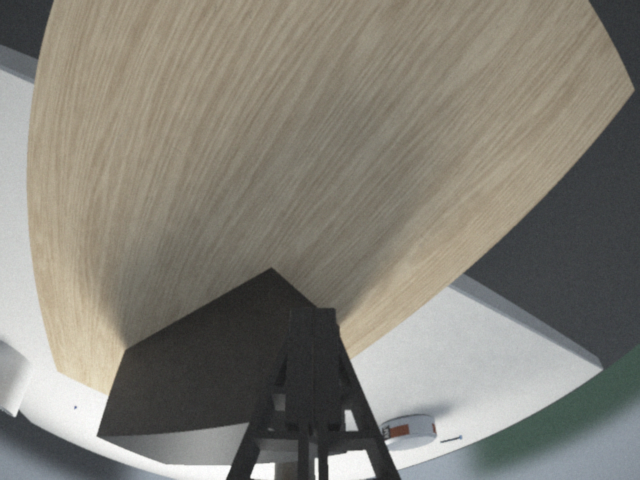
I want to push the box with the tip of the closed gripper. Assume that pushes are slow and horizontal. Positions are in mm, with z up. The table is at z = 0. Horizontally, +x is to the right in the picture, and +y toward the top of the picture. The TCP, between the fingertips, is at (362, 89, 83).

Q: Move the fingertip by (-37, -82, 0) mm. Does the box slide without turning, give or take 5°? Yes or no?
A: Yes

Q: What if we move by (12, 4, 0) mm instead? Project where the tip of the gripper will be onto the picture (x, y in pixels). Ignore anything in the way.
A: (352, 310)

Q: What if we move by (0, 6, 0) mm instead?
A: (312, 307)

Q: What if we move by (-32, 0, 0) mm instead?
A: (214, 318)

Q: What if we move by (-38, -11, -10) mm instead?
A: (214, 314)

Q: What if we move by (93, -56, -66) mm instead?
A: (462, 282)

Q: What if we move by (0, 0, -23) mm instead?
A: (313, 268)

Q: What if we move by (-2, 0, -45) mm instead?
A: (309, 233)

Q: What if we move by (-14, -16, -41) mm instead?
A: (282, 268)
